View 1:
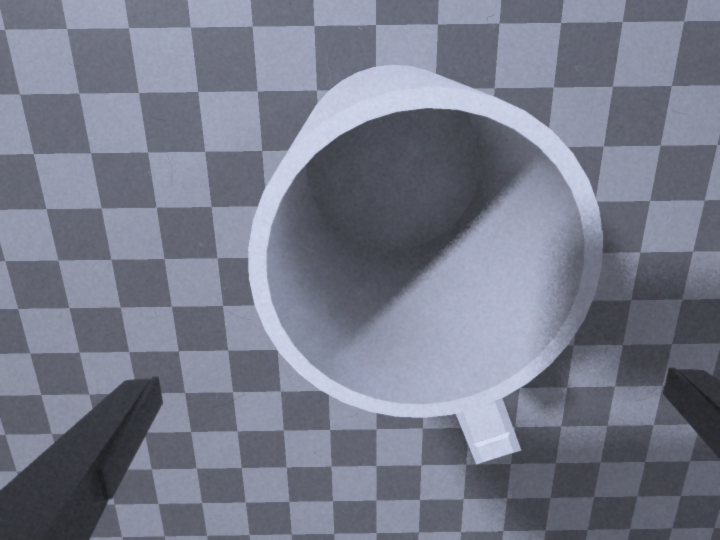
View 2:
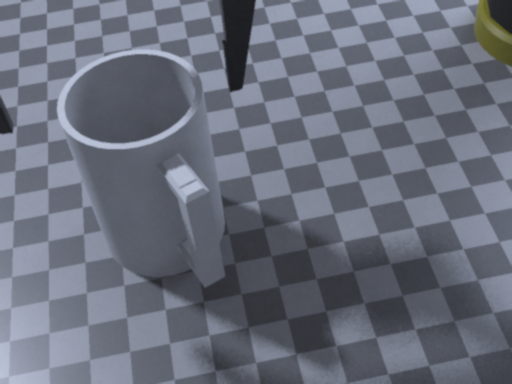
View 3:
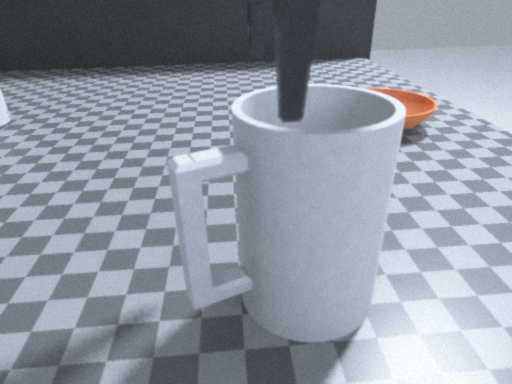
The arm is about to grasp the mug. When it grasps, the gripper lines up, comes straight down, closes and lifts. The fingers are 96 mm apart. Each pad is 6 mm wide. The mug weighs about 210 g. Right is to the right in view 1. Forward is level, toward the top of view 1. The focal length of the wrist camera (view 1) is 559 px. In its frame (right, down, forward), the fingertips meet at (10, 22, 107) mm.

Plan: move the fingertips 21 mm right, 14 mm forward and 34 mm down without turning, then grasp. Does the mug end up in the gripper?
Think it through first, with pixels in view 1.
Open fingertips: (286, 256) and (689, 249)
Their height above the table: 76 mm
Way in: a finger hits the mug at (271, 302).
Answer: No

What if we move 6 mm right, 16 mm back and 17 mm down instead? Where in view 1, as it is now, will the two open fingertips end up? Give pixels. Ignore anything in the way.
(220, 404) and (639, 397)

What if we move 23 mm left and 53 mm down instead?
(138, 279) and (482, 273)

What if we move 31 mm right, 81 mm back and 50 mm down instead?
(336, 508) and (629, 503)

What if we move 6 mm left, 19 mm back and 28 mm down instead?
(183, 390) and (567, 383)

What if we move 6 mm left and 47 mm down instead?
(193, 289) and (551, 282)

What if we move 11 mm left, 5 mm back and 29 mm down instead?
(156, 338) and (552, 331)
